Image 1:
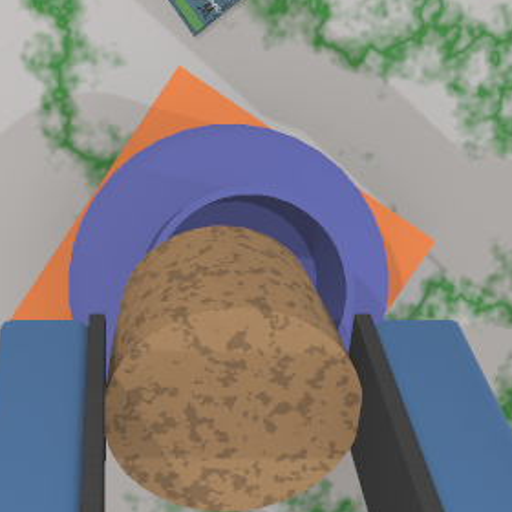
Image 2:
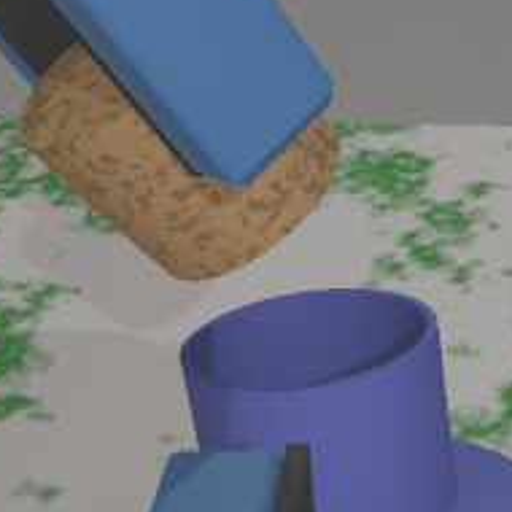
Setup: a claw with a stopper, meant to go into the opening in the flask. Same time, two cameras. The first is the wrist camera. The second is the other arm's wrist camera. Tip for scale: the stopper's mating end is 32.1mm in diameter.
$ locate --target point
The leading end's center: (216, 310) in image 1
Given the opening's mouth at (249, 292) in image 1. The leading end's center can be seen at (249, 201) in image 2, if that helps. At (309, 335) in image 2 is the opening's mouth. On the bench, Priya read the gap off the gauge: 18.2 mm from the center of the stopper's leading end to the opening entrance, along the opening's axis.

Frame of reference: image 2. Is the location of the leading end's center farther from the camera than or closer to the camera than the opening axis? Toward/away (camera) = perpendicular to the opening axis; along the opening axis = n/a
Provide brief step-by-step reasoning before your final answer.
Leading end at (249, 201), opening at (309, 335)
Gap along the axis ≈ 18.2 mm
Pushed straight in, it lands at (271, 326)
Its miss has a component of 15.1 px farther from the camera
Scale that way ≈ 2.63 px/mm
Offset = 15.1 / 2.63 = 5.7 mm
Answer: farther
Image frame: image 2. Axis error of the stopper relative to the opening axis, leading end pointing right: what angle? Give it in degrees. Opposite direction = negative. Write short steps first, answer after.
Leading end at (249, 201)
10 mm back along its center line: (204, 146)
If it were straight, that would be at (236, 128)
The difference has a component of 34.7 px left
At about 7.7 px/mm, that's 34.7 / 7.7 = 4.5 mm
Its tail end leans asin(4.5 / 10) = 27° that way, so its leading end points right
Answer: 27
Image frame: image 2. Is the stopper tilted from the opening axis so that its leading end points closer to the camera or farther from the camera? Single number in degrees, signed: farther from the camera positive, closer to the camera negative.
13
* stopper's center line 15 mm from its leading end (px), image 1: (225, 369)
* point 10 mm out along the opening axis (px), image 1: (257, 294)
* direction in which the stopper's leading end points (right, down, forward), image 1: [0.00, -0.56, 0.83]
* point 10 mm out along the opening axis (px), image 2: (297, 267)
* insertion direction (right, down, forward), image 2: [0.10, 0.88, 0.47]
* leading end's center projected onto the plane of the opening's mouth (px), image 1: (206, 304)
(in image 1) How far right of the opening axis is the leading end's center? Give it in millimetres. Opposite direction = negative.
-7.3
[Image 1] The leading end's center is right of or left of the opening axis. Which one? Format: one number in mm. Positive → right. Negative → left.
-7.3
